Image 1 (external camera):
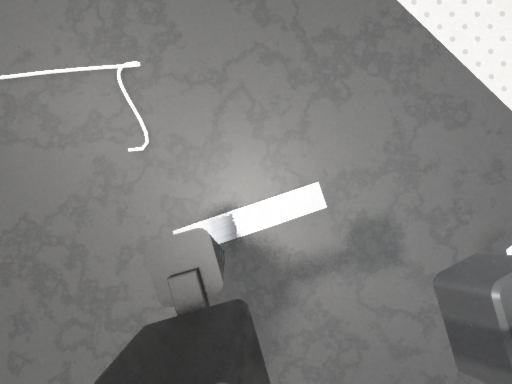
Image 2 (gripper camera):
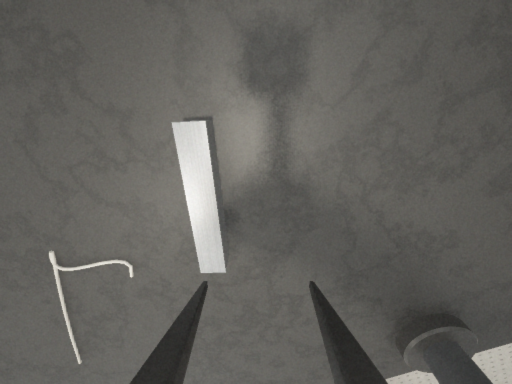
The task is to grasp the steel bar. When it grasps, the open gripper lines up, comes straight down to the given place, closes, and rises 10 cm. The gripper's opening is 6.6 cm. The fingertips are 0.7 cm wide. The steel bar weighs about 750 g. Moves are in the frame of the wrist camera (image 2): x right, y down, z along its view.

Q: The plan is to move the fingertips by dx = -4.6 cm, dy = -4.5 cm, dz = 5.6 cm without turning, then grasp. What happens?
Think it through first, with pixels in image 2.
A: Open fingertips: (172, 208) and (243, 208)
Their height above the table: 1.7 cm
Way in: clear.
The fingers overlap it by 0.9 cm from their tips.
Width at the pads: 2.5 cm
Once gripped, the pads press on it head-on.
Weight: about 750 g
Center of mass: (206, 202), 0.4 cm horizontally from the middle of where it's gripped
The pads can hold that.
Answer: It's held firmly, and lifts cleanly.
